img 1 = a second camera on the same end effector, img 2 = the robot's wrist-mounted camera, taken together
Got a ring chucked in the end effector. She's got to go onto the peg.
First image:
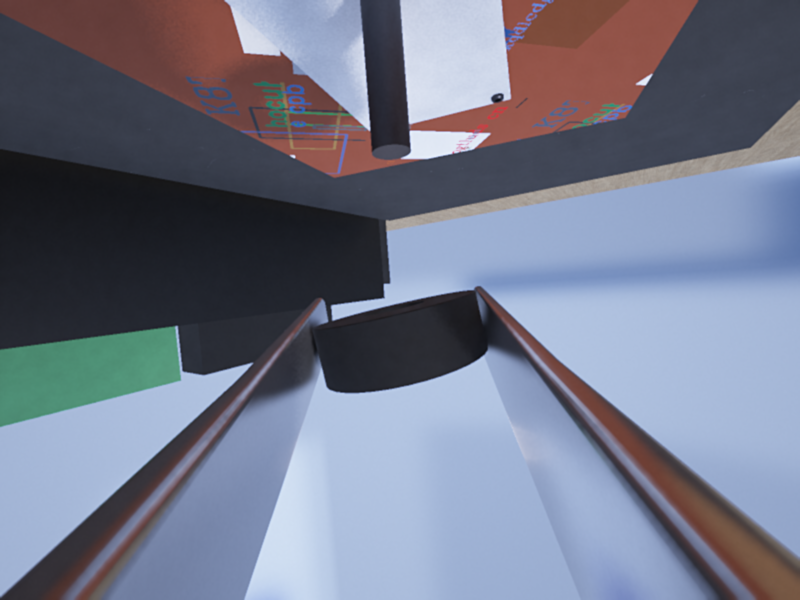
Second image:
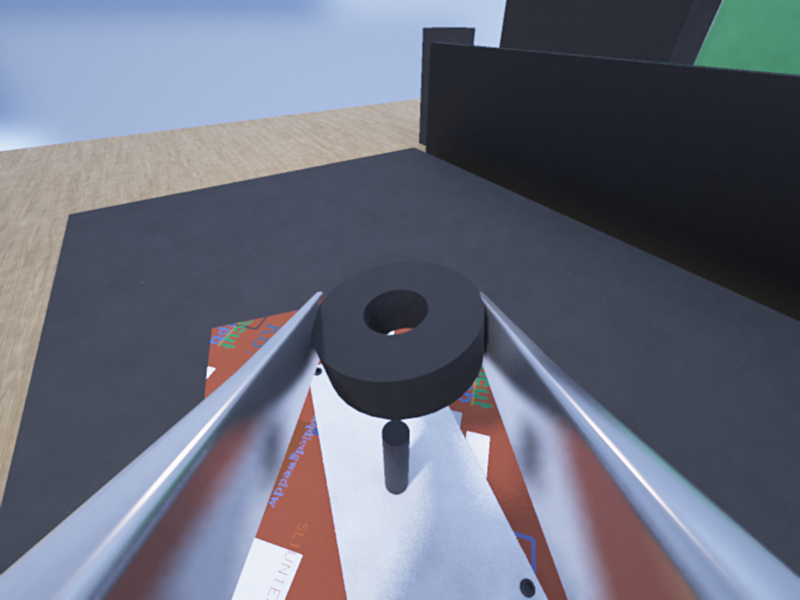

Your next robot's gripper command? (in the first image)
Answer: Swing the ring's tail end 9 deg left, pivoting on its leading end. Move the ring 2.8 mm right and 3.1 mm closer to the camera. Then push it straight on.
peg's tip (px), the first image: (391, 152)
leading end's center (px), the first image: (393, 308)
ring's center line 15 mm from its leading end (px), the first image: (405, 357)
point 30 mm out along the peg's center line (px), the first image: (399, 260)
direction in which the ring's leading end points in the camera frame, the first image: [-0.23, -0.97, -0.04]
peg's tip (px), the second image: (395, 432)
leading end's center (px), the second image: (404, 349)
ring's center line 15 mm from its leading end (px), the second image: (396, 314)
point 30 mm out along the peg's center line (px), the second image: (395, 384)
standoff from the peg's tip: 43.8 mm
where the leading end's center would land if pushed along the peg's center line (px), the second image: (403, 425)
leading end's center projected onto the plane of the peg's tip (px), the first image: (382, 157)
